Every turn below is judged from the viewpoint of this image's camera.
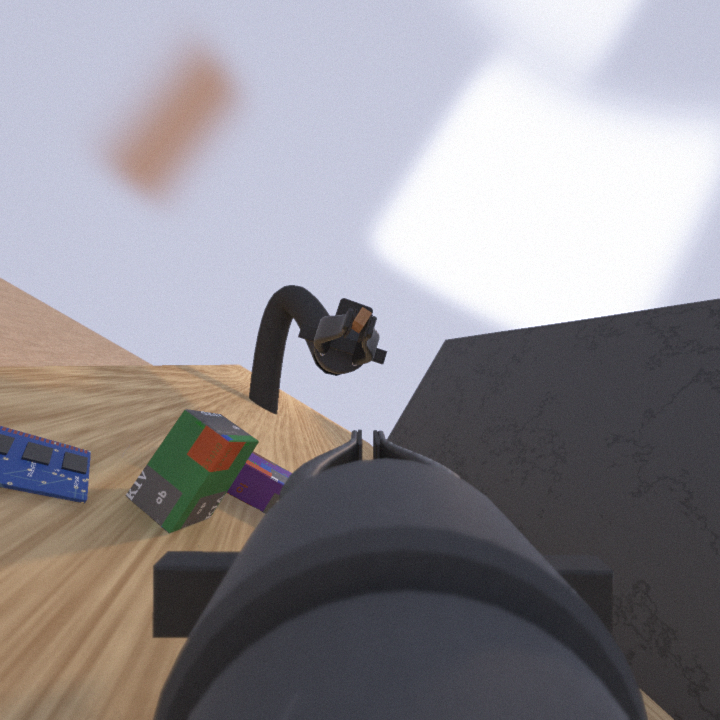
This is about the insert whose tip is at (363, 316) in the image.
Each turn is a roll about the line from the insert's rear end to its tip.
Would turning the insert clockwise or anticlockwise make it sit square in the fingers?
Anticlockwise
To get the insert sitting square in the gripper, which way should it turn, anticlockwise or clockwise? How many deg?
Anticlockwise, 15°
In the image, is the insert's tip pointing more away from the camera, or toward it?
Toward
